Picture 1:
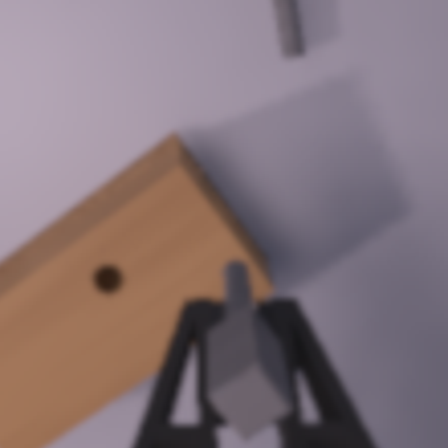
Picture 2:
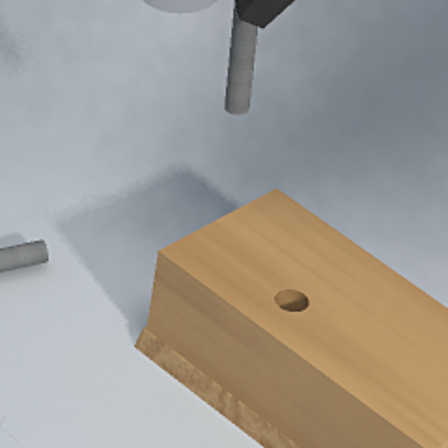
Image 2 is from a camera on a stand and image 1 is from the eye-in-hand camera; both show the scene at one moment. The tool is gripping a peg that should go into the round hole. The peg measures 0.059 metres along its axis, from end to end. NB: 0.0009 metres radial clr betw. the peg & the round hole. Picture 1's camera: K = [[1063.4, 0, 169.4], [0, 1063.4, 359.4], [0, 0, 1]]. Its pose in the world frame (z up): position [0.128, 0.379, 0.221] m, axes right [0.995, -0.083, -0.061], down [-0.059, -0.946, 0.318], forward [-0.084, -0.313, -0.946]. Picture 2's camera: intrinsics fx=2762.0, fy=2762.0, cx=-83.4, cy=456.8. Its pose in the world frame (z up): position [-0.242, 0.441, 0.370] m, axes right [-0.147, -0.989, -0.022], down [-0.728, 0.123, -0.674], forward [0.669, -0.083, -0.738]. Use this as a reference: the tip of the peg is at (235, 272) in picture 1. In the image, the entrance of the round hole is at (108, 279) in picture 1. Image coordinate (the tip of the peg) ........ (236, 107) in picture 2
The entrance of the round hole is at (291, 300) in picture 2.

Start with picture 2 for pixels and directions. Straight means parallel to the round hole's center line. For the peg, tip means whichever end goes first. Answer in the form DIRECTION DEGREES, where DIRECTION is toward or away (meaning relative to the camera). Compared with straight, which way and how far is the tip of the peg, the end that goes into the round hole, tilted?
away 3
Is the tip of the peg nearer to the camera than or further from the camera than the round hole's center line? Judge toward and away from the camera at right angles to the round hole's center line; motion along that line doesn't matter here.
further
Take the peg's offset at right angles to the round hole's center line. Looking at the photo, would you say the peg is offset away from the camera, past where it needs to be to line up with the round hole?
Yes
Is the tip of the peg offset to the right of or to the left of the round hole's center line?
left
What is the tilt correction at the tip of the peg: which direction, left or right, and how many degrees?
Left, 3°
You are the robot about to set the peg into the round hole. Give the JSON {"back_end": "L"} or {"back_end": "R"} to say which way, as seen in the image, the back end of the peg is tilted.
{"back_end": "L"}
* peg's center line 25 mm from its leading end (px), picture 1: (241, 316)
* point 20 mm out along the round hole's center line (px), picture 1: (102, 316)
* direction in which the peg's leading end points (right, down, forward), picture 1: [0.03, -0.34, 0.94]
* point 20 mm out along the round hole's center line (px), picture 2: (309, 213)
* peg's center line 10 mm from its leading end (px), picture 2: (241, 62)
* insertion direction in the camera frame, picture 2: [-0.06, 0.72, 0.69]
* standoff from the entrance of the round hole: 25.6 mm
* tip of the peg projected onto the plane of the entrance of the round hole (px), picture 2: (217, 219)
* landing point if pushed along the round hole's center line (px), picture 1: (227, 228)
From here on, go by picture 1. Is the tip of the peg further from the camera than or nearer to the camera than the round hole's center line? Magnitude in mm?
nearer, 10.1 mm
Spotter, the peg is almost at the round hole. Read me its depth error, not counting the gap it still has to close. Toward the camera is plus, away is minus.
+10.1 mm
